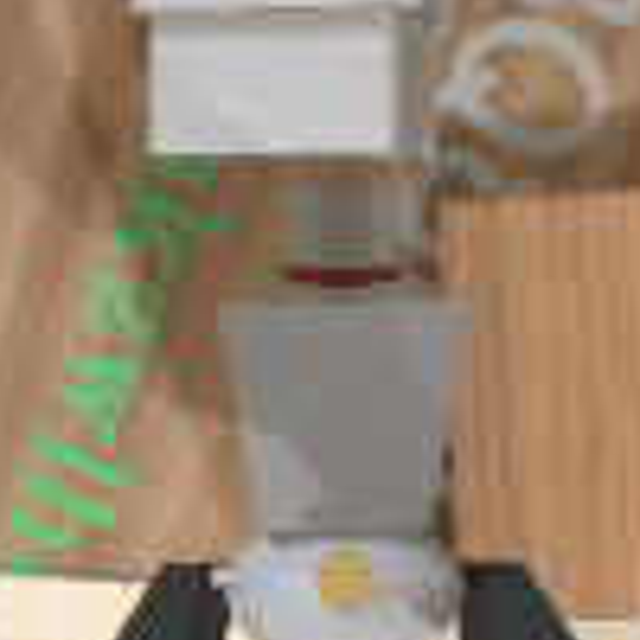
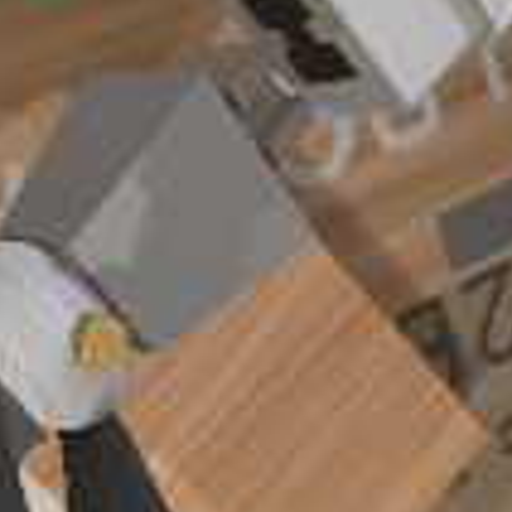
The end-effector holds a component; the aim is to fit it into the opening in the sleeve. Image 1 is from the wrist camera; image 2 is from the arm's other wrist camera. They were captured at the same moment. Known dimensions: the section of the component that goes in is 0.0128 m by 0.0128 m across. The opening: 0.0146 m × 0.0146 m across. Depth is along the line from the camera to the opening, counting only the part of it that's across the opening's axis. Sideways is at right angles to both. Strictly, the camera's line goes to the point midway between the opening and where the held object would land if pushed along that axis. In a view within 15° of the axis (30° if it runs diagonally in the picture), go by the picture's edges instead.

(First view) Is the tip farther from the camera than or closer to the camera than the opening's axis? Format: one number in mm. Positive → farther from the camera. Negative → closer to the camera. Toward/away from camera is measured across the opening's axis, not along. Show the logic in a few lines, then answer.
The first view: tip at (341, 193), opening at (299, 158)
The second view: tip at (261, 79), opening at (297, 35)
Let g be the gap along the axis, d the offset away from the first view's camera, and s the offset to the right in the first view
s ≈ 4.8 mm
In the first view it looks 4.1 mm out along the axis: 1.0 g + 0.02 d = 4.1
In the second view it looks 0.8 mm across the axis (down is positive): -0.44 d + 0.9 s = 0.8
Solving: g = 3.9 mm, d = 8.0 mm
So: 8.0
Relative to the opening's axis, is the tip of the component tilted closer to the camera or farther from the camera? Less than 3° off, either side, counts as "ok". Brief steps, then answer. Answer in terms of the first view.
If it were straight, the component would be seen about 90° from end-on
It's seen about 80° from end-on
Its tail end leans 90 - 80 = 10° closer to the camera, so its tip points farther from the camera
So: Farther
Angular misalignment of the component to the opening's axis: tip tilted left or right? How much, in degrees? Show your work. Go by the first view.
Tip at (341, 193)
30 mm back along its center line: (343, 454)
If it were straight, that would be at (341, 450)
The difference has a component of 0.8 px right
At about 8.71 px/mm, that's 0.8 / 8.71 = 0.1 mm
Its tail end leans asin(0.1 / 30) = 0° that way
So: 0°
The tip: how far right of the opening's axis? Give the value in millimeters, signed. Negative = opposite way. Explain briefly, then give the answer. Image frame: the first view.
Tip at (341, 193), opening at (299, 158)
Gap along the axis ≈ 4.0 mm
Pushed straight in, it lands at (341, 159)
Its miss has a component of 42.5 px right
Scale that way ≈ 8.84 px/mm
Offset = 42.5 / 8.84 = 4.8 mm
So: 4.8
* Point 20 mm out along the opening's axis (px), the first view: (299, 338)
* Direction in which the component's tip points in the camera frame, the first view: [0.00, -0.98, 0.22]
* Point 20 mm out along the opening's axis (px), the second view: (185, 143)
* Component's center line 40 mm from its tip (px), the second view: (64, 302)
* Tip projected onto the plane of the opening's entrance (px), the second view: (281, 59)
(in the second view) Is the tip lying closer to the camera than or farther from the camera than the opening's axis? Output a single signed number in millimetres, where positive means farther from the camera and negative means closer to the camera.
9.2
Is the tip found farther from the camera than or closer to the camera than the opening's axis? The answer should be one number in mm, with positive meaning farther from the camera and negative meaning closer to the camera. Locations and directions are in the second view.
9.2
